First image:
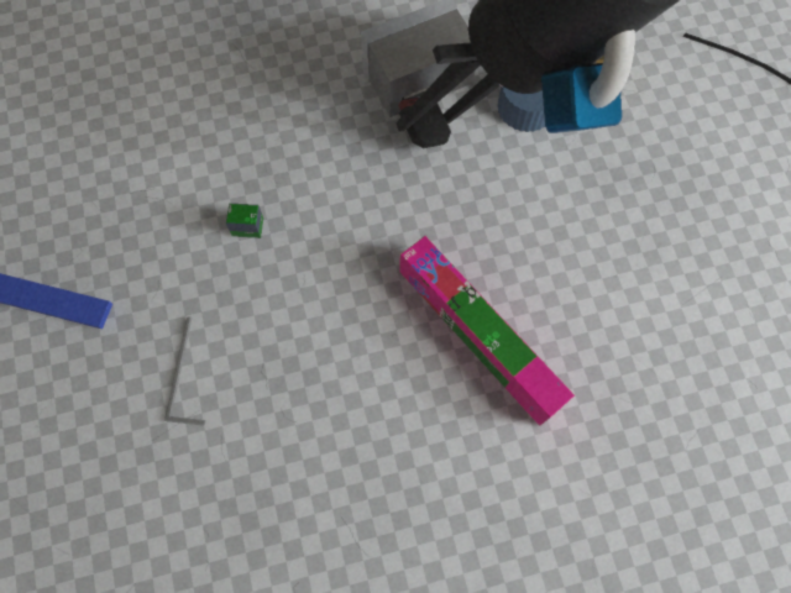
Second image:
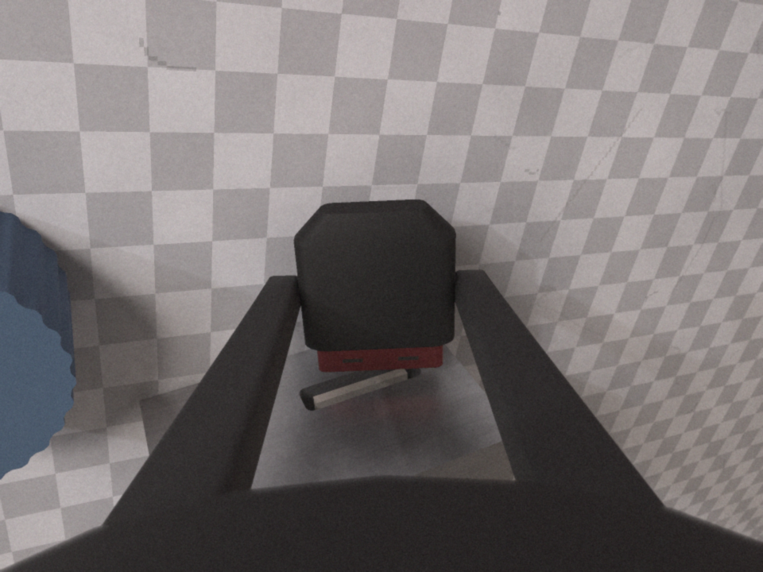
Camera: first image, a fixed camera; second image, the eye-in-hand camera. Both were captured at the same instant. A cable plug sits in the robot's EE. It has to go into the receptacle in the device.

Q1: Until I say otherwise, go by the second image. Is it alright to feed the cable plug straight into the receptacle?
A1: No. Swing the cable plug's back end 7 deg closer to the camera, pivoting on its leading end. Roll it 23 deg counterclockwise, as seen from its back end. Move the cable plug 5 mm left and 2 mm closer to the camera. Then slide it straight in.
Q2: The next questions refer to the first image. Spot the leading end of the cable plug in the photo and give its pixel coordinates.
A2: (415, 100)
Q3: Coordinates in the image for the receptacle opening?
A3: (418, 93)
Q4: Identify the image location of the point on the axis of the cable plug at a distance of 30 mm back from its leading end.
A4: (431, 136)
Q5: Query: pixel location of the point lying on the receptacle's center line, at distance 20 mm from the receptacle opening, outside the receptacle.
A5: (431, 115)
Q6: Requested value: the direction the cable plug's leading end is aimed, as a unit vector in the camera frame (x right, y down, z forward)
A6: [-0.39, -0.90, 0.18]
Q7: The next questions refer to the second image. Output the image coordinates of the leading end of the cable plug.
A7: (380, 361)
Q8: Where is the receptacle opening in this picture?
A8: (361, 382)
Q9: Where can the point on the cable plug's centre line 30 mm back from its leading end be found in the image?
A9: (374, 237)
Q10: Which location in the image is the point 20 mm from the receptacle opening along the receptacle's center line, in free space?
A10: (356, 310)
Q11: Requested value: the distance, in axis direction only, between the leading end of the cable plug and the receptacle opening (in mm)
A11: 4 mm
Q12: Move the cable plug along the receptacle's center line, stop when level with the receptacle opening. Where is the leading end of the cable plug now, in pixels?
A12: (381, 374)
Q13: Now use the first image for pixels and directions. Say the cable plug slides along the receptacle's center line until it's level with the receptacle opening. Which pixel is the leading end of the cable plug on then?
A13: (412, 96)
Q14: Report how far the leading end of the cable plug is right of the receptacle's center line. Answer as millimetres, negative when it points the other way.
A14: -5
